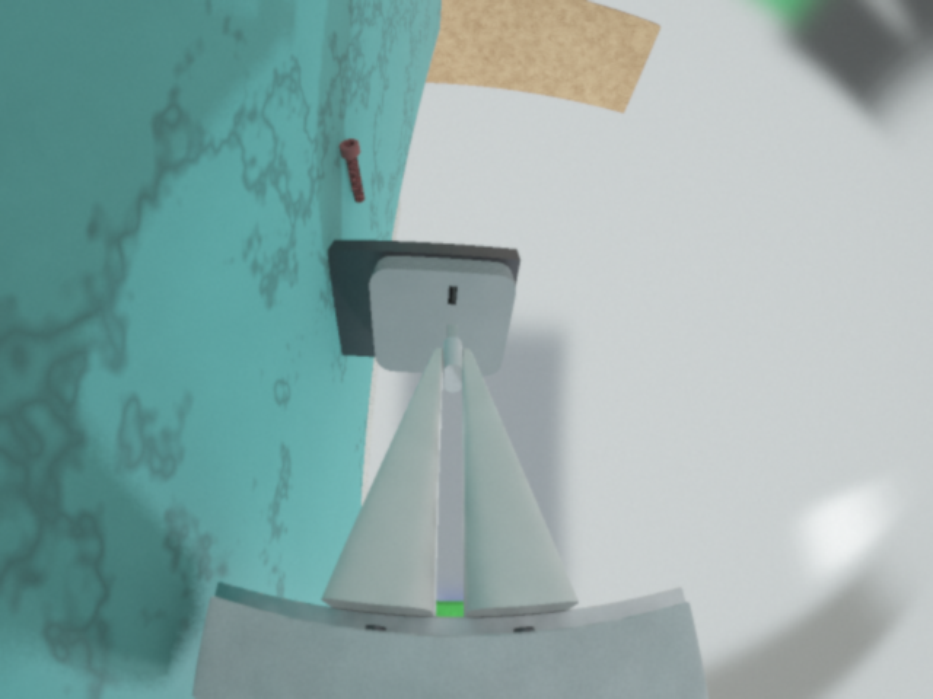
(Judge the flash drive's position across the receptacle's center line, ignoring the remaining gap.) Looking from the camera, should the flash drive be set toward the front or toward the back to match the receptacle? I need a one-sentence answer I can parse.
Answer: It should be set toward the back.
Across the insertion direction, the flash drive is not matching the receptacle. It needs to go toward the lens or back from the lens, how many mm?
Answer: Back from the lens, 1.9 mm.
